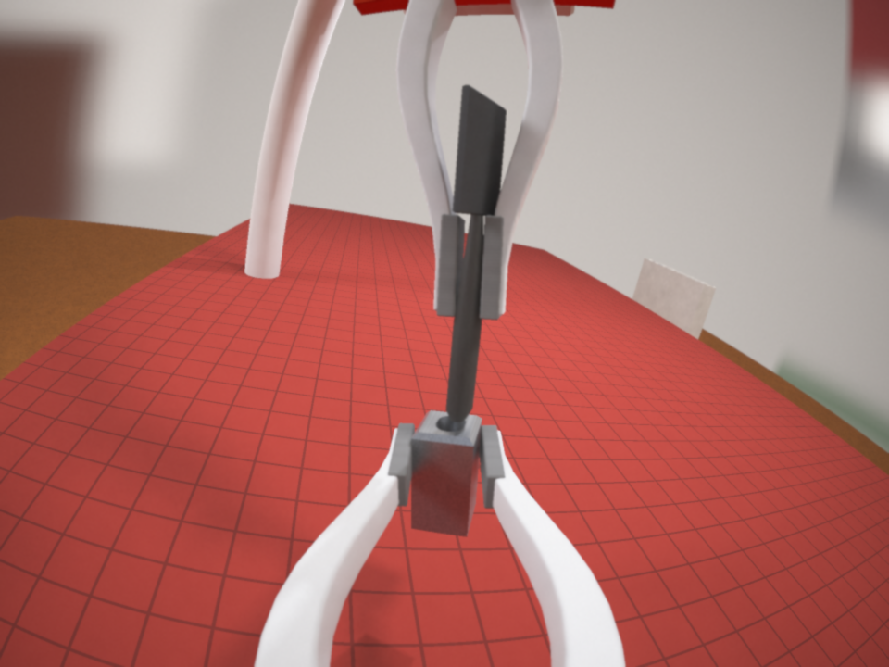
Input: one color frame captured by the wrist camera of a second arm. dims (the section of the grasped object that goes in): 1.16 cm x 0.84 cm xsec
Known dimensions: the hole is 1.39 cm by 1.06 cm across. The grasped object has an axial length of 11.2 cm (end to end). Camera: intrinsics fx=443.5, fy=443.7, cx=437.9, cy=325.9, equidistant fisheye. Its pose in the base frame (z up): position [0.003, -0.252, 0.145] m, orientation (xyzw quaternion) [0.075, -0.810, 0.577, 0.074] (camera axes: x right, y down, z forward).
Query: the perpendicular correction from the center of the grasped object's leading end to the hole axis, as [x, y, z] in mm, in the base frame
[2.5, -0.2, -0.5]

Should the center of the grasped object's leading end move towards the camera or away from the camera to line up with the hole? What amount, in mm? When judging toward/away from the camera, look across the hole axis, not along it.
0.1 mm away

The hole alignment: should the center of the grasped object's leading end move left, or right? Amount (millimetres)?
2.6 mm left

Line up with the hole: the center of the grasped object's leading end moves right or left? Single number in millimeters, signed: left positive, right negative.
2.6

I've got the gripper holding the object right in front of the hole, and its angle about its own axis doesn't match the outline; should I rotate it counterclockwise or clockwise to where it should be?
Rotate it 18° counterclockwise.

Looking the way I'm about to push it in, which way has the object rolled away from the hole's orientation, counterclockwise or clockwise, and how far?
Clockwise, 18°.

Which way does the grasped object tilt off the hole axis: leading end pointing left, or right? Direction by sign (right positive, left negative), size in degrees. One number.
-3

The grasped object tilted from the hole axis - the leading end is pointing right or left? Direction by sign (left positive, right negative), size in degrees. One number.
3

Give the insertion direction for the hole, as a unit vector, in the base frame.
[-0.18, 0.10, -0.98]

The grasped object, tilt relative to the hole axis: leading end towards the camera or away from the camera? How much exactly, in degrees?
1 degree away

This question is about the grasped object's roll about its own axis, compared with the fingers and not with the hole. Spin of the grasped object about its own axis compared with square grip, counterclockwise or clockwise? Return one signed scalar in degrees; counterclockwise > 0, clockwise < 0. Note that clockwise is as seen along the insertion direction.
-18

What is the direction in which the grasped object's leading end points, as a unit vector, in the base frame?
[-0.13, 0.08, -0.99]

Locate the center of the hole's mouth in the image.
(450, 423)

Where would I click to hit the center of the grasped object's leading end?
(458, 418)

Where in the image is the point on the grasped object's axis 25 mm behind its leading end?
(464, 353)

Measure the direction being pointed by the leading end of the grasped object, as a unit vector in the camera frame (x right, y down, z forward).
[-0.08, 0.97, 0.25]

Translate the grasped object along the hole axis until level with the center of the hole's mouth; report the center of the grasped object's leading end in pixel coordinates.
(458, 423)
